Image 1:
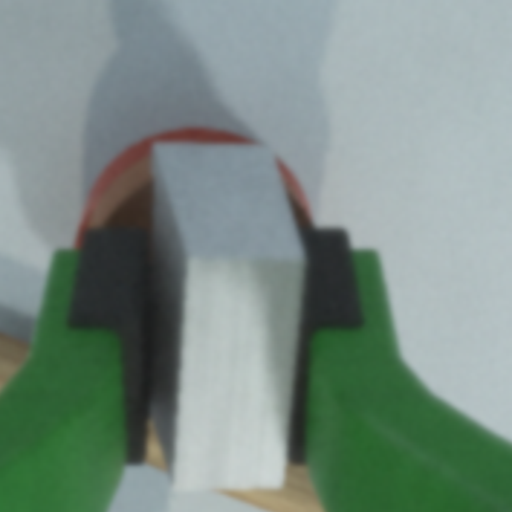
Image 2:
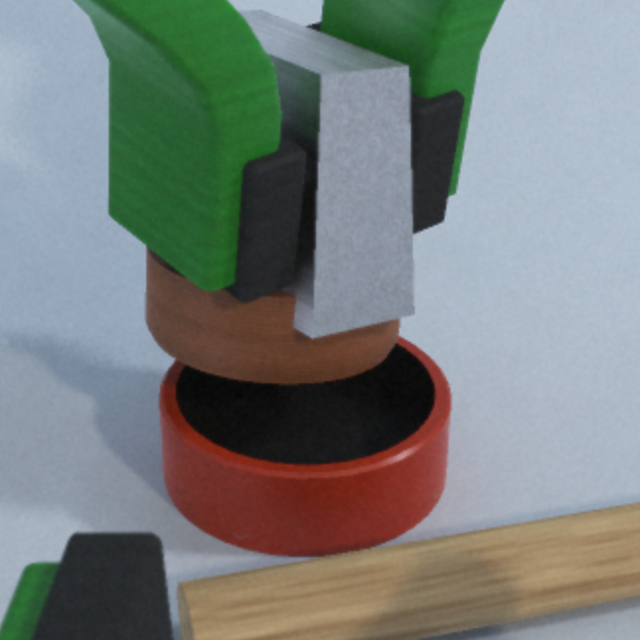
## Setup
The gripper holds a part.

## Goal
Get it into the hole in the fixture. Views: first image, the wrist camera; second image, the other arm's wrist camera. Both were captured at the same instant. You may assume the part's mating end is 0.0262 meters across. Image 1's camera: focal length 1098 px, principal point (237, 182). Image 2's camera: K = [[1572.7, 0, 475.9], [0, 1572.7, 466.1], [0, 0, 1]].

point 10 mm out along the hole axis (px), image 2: (307, 305)
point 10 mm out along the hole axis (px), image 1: (193, 316)

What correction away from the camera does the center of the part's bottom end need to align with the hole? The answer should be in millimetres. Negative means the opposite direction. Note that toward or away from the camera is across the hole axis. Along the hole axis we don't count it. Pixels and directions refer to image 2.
-5

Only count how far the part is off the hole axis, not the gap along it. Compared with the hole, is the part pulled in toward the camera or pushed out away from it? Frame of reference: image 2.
Pushed out

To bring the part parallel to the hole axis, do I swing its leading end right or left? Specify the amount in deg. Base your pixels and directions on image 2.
right, 3°

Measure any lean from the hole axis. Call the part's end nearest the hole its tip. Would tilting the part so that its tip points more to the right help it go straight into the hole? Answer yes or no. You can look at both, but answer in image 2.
yes

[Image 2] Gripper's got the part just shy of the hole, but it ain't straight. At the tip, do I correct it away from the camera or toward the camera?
Away
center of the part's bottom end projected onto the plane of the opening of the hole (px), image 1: (197, 232)
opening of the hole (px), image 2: (306, 388)
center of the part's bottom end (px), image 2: (273, 333)
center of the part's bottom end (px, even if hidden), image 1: (197, 247)
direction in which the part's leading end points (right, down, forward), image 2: [-0.11, 0.88, 0.46]
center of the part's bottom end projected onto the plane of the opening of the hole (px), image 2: (273, 365)
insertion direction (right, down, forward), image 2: [-0.07, 0.81, 0.59]
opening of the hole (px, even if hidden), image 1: (195, 274)
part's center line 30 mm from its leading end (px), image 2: (288, 44)
